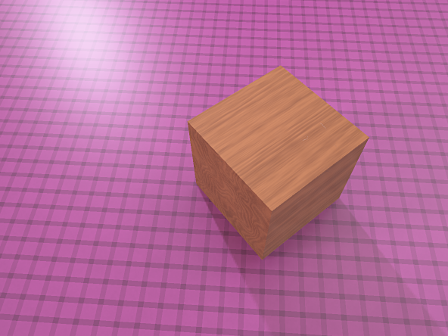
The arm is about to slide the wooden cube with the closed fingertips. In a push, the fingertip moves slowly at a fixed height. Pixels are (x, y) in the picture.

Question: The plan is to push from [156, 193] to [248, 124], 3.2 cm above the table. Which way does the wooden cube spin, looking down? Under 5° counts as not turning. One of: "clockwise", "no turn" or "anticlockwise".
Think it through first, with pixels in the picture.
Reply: In the picture, it goes mostly right.
The center of mass is at [271, 163]. Projected to the push's height, it's at [272, 158].
The push's line passes above the center of mass.
Pushing right, above the center of mass, turns it clockwise.
Answer: clockwise
